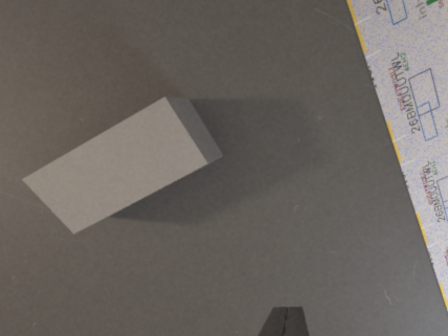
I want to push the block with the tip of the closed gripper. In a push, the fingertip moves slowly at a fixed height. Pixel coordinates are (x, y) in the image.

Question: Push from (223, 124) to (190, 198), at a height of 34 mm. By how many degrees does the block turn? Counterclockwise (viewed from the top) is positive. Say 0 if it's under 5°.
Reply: -26
